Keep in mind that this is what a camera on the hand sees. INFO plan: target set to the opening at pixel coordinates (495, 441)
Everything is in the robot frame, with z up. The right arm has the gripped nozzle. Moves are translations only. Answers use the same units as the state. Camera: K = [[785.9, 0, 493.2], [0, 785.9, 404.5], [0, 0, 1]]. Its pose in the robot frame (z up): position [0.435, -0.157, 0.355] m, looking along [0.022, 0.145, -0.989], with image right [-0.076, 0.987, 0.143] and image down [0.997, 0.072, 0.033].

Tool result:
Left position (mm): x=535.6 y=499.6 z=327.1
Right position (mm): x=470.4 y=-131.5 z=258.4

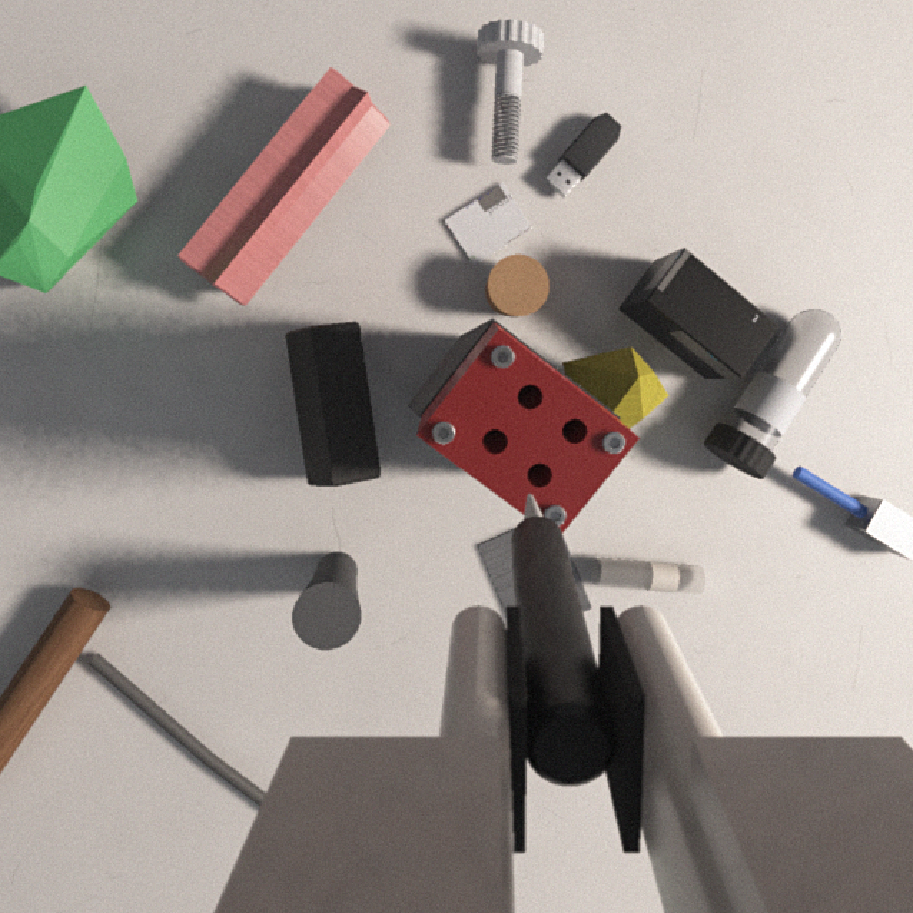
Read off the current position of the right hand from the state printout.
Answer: x=470.4 y=-131.5 z=258.4

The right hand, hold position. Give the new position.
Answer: x=470.4 y=-131.5 z=258.4
